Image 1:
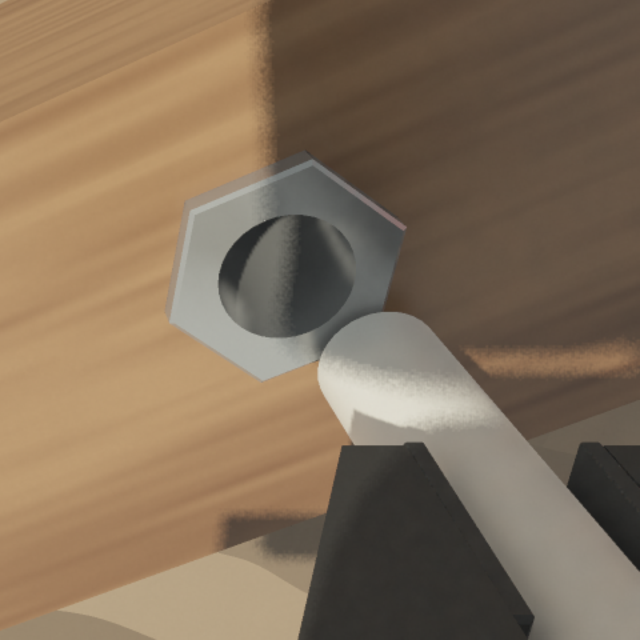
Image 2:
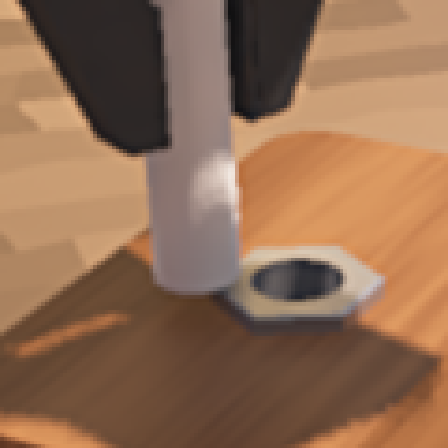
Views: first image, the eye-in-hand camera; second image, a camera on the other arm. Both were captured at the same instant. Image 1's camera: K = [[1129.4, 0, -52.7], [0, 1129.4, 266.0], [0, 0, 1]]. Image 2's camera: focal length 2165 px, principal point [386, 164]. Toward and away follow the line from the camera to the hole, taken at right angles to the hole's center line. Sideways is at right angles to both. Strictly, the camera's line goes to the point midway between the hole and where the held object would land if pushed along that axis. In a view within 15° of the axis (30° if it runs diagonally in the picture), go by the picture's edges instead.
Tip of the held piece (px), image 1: [378, 365]
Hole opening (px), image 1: [286, 278]
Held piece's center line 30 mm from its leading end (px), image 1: [533, 578]
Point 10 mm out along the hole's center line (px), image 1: [319, 329]
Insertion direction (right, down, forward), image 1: [0.00, -0.42, 0.91]
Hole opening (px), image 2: [297, 279]
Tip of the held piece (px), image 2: [198, 272]
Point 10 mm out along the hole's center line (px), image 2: [295, 210]
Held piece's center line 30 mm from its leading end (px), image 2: [181, 61]
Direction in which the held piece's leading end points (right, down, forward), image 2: [0.03, 0.91, 0.42]
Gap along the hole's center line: 0.6 mm
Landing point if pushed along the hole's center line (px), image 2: [198, 276]
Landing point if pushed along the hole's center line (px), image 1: [376, 362]

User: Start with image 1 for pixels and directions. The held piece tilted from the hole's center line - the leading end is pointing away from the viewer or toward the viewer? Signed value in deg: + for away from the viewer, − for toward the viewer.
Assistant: -1.1

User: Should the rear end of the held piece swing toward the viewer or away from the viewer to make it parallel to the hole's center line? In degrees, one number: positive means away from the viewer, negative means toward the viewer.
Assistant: -1.1

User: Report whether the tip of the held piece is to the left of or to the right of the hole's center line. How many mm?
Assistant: Right, 2.5 mm

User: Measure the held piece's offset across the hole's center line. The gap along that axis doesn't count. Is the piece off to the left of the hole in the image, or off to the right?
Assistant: It's off to the right.

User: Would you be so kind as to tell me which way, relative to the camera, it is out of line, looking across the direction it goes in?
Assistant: Away from the camera

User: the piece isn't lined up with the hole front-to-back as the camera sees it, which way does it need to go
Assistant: forward, toward the camera

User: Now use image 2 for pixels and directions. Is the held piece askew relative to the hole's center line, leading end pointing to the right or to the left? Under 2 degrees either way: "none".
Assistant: none

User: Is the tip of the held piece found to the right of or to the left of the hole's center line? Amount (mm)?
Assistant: Left, 13.0 mm
